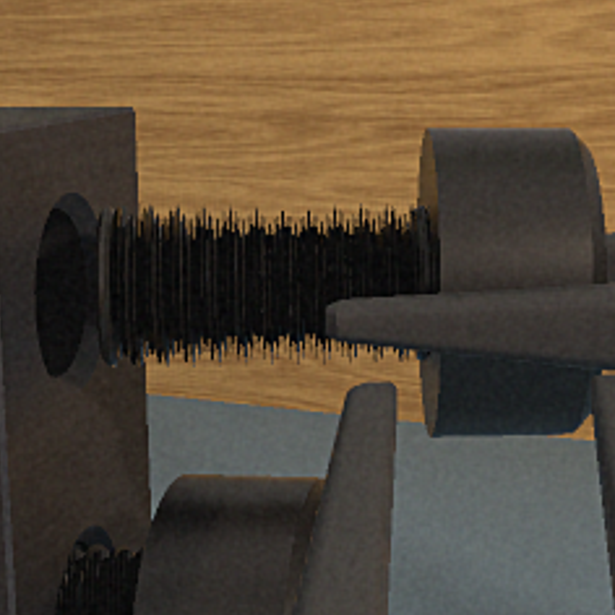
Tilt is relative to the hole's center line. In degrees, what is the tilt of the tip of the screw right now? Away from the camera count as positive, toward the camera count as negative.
-13°
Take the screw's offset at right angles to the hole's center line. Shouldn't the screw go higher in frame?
No
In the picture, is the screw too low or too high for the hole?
It's too high in the picture.
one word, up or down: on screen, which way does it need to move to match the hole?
down
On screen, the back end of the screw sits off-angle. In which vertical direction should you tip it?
Down
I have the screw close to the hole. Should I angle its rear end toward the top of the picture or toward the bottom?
Bottom
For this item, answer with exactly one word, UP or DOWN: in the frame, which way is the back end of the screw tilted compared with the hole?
UP
